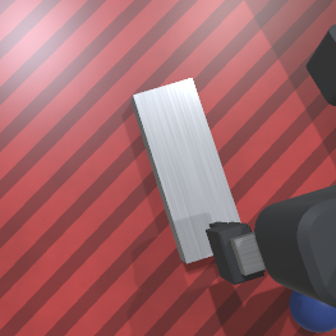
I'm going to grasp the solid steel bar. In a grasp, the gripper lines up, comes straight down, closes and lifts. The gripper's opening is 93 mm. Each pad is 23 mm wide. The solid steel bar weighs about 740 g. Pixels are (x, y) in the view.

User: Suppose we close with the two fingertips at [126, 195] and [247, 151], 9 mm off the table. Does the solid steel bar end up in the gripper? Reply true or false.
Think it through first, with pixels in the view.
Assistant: Way in: clear.
The fingers overlap it by 9 mm from their tips.
Width at the pads: 44 mm
Once gripped, the pads press on it head-on.
Weight: about 740 g
Center of mass: [186, 169], 2 mm horizontally from the middle of where it's gripped
The pads can hold that.
Answer: true
